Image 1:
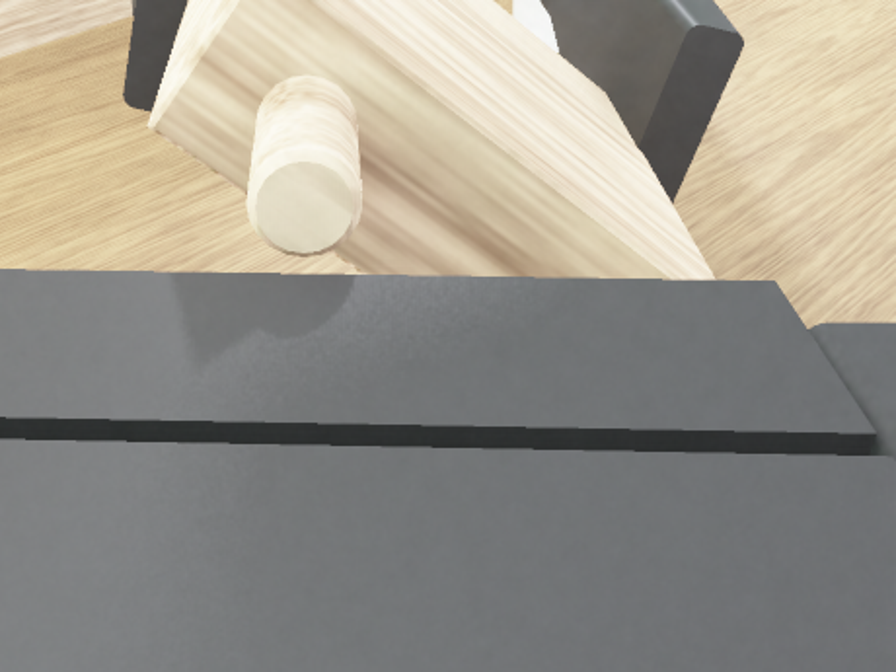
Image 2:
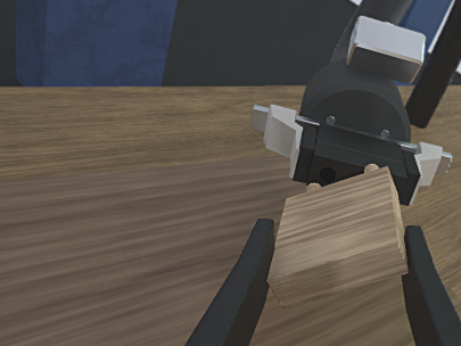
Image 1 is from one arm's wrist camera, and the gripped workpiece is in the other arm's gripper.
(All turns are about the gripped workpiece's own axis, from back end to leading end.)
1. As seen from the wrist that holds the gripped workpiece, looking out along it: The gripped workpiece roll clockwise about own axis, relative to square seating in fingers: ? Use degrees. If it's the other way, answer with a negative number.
-24
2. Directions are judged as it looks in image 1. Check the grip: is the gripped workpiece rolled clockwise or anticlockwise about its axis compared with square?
clockwise
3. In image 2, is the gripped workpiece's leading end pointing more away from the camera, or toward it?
away
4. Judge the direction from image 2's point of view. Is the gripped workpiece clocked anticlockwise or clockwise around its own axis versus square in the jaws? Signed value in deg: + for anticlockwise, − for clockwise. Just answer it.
+24
